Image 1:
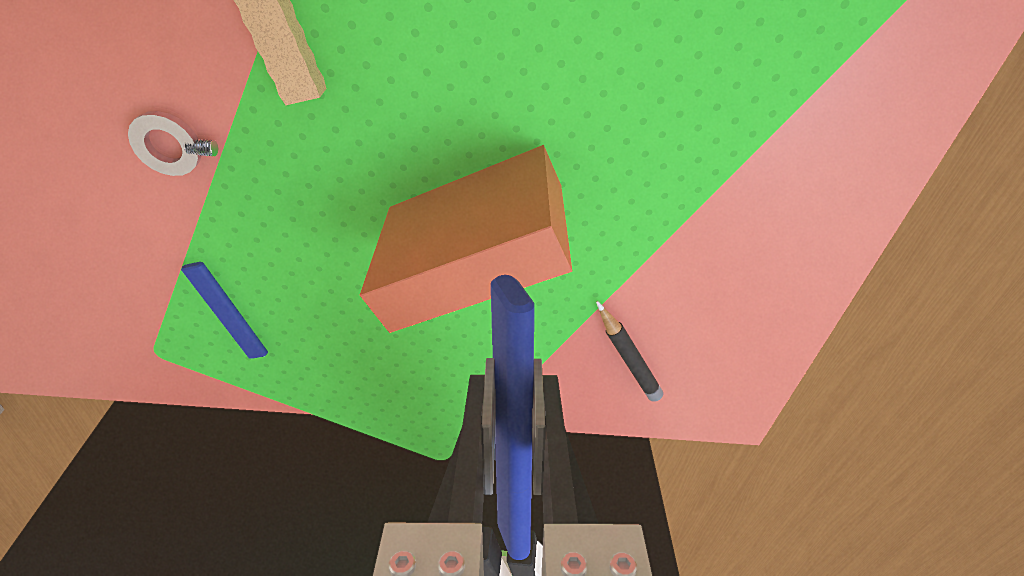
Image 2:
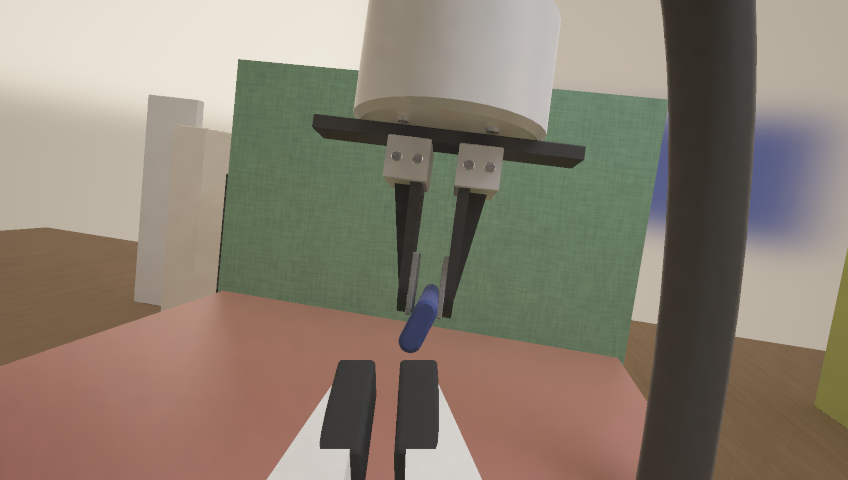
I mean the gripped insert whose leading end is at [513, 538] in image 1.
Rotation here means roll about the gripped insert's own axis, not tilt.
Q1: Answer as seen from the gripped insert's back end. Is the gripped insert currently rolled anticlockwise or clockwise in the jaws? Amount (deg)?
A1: Anticlockwise, 20 deg
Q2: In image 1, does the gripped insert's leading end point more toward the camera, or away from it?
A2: Away
